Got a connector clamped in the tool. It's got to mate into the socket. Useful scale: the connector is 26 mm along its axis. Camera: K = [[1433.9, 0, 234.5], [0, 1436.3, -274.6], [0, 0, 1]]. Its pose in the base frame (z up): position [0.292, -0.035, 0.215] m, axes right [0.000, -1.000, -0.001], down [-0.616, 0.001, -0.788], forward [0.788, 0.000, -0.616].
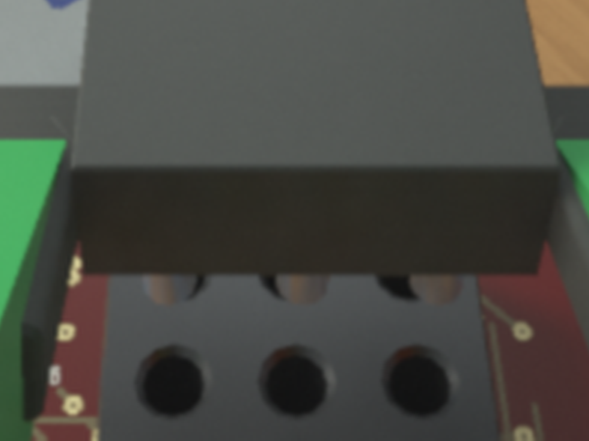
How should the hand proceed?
It's lined up and straight, so guide it straight in.
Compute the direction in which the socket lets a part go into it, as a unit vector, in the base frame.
[0.00, 0.00, -1.00]
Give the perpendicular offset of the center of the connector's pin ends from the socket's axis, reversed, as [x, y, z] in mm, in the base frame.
[-0.2, 0.1, 0.0]
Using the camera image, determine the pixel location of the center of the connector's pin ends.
(300,221)
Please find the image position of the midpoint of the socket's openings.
(294,323)
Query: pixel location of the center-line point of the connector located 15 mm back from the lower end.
(305,121)
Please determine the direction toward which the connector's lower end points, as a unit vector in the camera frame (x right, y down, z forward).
[0.00, 0.79, 0.62]
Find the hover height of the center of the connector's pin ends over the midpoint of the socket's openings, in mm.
17
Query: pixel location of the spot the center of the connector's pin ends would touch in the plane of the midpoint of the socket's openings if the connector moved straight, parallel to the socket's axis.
(295,320)
